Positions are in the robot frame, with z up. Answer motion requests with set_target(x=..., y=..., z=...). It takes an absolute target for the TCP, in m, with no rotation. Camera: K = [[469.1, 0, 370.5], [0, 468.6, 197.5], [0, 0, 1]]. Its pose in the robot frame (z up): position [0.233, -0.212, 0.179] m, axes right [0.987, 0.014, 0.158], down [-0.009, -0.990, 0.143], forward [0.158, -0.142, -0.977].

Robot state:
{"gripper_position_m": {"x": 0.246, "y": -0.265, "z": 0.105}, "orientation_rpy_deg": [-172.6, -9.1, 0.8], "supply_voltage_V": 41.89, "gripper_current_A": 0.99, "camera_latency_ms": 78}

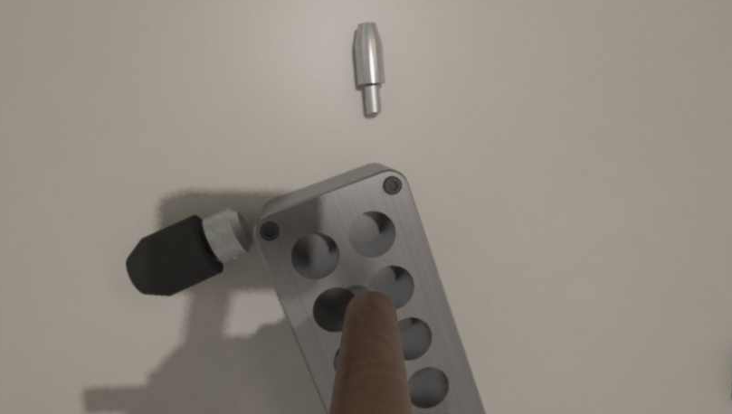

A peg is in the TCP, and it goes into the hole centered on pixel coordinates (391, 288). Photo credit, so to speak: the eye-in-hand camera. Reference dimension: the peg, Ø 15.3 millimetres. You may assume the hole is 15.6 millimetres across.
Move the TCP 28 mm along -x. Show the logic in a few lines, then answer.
Now at {"x": 0.246, "y": -0.265, "z": 0.105}
Move by {"x": -0.028, "y": 0.000, "z": 0.000}
x: 0.246 - 0.028 = 0.218
y: -0.265 + 0.000 = -0.265
z: 0.105 + 0.000 = 0.105
Answer: set_target(x=0.218, y=-0.265, z=0.105)

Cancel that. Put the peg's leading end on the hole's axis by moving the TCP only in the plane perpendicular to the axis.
set_target(x=0.256, y=-0.263, z=0.105)
